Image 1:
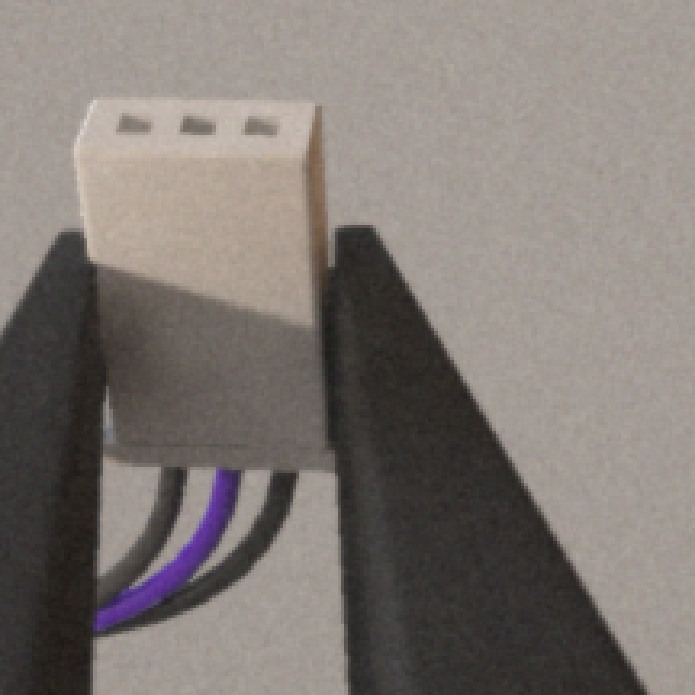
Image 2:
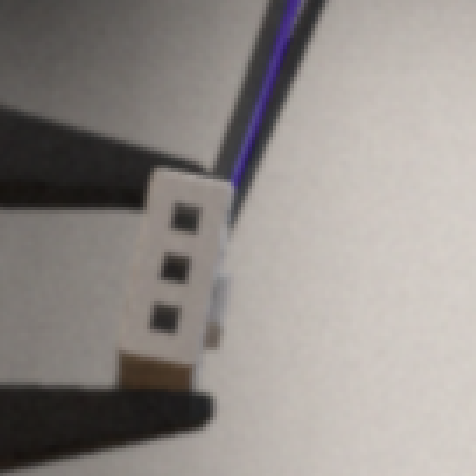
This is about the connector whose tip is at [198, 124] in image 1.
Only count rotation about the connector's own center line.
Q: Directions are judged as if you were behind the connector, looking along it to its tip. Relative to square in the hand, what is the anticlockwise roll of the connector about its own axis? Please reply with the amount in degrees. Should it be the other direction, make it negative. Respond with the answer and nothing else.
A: 9.5
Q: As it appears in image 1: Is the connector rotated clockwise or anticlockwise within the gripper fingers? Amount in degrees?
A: 9.5° clockwise
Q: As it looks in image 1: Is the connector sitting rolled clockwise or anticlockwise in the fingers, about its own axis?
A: clockwise
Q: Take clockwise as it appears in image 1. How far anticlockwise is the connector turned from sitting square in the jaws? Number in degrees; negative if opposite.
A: -9.5
